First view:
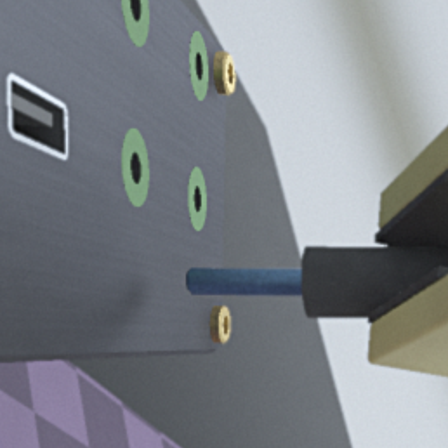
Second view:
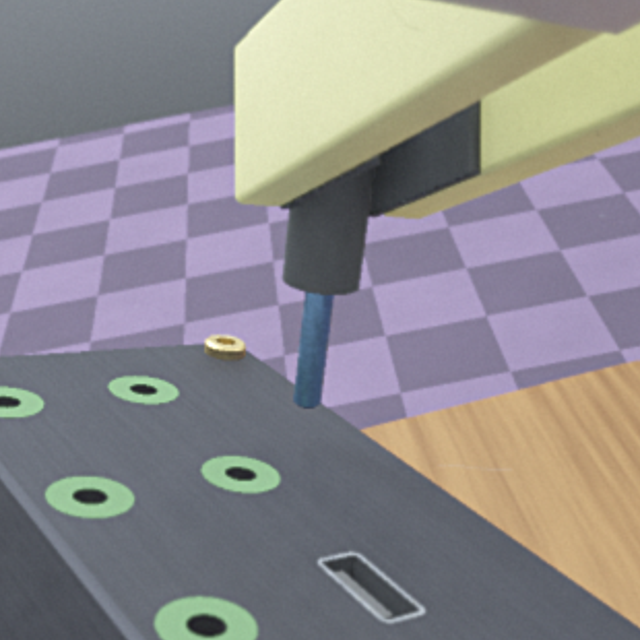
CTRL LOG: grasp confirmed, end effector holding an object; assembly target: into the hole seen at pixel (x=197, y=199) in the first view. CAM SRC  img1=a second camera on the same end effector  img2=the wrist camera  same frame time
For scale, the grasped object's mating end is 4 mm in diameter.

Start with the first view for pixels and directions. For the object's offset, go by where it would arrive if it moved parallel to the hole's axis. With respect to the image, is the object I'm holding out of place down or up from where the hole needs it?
down

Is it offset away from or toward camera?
Toward

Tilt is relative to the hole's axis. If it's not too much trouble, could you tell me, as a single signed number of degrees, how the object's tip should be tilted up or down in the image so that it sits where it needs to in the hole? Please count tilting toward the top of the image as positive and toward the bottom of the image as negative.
+4°
